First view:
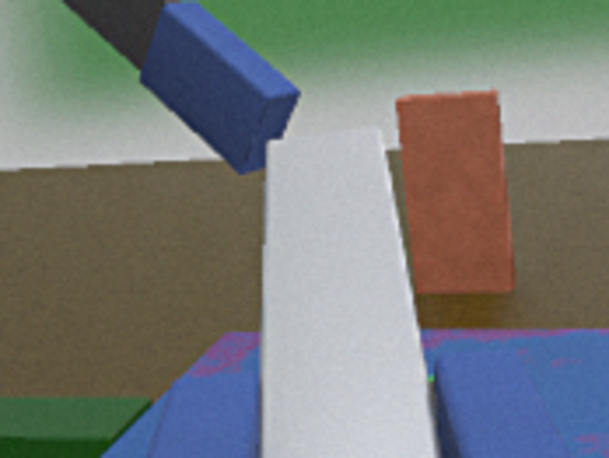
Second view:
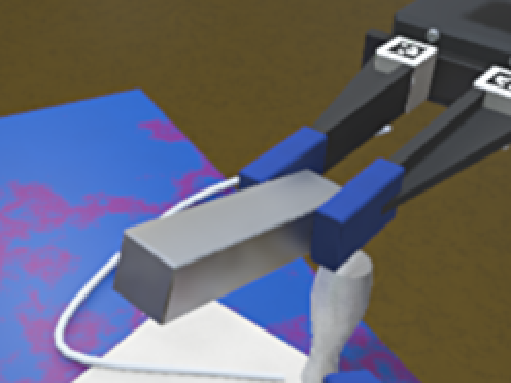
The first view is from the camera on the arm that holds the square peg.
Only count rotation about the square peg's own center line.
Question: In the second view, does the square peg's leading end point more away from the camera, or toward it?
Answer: toward
